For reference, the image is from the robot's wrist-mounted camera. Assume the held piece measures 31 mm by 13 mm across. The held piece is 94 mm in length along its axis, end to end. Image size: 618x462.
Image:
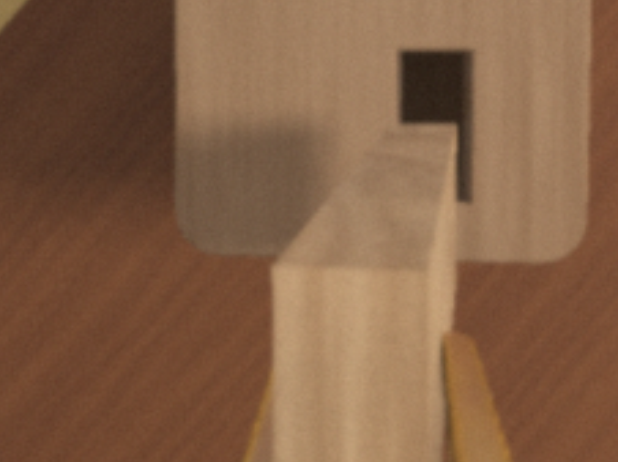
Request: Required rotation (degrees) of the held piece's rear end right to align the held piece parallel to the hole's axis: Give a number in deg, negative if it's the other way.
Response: 3.6
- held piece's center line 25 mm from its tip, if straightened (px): (422, 235)
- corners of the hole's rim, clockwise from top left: (397, 50), (472, 51), (470, 203), (395, 202)
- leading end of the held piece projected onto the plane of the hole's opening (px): (423, 175)
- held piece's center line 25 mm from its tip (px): (413, 235)
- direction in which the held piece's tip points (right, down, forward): [0.12, -0.04, 0.99]
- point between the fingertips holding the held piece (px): (377, 344)
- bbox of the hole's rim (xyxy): [395, 50, 472, 203]

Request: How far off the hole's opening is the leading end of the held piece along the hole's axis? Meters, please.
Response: Can't tell exactly from nearly end-on: roughly 0.0180 to 0.0380 m. A look from the side would help.

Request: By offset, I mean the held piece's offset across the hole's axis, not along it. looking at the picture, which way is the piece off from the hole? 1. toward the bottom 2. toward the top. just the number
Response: 1

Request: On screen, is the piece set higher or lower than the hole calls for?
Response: lower
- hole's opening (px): (433, 127)

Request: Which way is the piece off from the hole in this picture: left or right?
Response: left

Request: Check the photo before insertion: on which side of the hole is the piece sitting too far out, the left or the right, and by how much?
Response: The left, 2.4 mm

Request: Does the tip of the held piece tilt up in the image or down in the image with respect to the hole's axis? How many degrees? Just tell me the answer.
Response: 0.1° up

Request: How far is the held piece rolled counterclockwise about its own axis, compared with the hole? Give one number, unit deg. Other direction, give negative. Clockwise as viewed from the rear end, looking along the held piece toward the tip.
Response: 0.5

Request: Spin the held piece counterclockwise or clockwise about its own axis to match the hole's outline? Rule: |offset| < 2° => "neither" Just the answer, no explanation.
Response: neither
